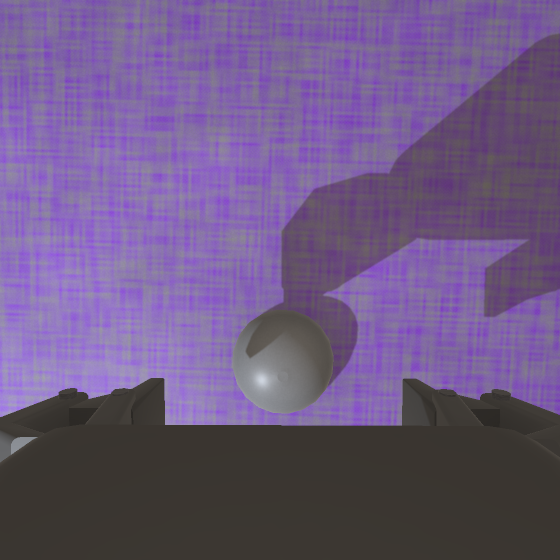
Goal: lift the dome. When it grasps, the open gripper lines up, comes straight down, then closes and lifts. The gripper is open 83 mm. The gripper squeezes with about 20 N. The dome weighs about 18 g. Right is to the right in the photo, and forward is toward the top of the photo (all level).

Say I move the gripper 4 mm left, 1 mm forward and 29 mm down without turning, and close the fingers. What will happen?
It slips out of the fingers as they lift.

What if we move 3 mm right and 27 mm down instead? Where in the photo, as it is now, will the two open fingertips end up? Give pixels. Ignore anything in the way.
[195, 380] and [386, 381]

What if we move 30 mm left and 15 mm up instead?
[47, 430] and [321, 431]

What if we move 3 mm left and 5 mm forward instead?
[155, 393] and [392, 394]

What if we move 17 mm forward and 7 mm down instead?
[171, 355] and [395, 355]

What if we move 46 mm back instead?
[166, 534] and [399, 536]

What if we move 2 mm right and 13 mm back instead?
[170, 444] and [406, 444]
